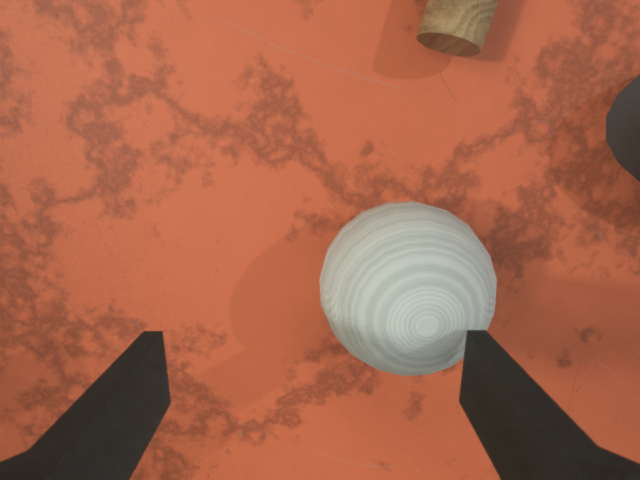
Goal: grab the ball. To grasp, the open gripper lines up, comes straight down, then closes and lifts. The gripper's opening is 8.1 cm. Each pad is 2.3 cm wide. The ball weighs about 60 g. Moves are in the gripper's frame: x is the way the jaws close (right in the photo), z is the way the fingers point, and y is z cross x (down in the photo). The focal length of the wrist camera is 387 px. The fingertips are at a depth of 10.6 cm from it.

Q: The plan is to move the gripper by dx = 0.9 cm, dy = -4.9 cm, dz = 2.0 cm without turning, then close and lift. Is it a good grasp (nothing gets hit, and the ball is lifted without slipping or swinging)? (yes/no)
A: no

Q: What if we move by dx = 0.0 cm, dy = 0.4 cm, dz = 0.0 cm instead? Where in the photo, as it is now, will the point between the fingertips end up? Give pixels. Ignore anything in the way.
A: (315, 382)

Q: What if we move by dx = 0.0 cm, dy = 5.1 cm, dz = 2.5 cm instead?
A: (315, 450)

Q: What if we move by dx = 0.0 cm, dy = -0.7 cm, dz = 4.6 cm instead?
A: (315, 282)

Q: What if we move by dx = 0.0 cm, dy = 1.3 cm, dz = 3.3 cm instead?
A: (314, 346)

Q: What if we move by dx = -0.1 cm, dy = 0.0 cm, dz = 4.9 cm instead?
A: (311, 295)

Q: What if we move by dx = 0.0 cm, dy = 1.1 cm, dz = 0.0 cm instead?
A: (315, 402)

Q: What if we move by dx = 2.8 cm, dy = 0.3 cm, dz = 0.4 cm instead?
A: (413, 369)
